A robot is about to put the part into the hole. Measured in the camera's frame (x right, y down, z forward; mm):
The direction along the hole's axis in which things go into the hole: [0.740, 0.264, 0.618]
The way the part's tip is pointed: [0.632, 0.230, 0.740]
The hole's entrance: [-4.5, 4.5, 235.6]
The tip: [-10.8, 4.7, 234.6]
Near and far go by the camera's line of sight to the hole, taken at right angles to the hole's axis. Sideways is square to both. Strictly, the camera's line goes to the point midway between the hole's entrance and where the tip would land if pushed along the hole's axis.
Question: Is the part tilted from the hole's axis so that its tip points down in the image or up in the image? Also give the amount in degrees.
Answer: 0.1° up
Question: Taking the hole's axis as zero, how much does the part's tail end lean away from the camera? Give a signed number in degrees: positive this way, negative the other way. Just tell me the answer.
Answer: -9.5
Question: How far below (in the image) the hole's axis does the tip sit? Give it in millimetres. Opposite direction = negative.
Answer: +2.1
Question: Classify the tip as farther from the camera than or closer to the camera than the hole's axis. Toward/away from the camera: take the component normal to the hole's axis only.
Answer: Farther
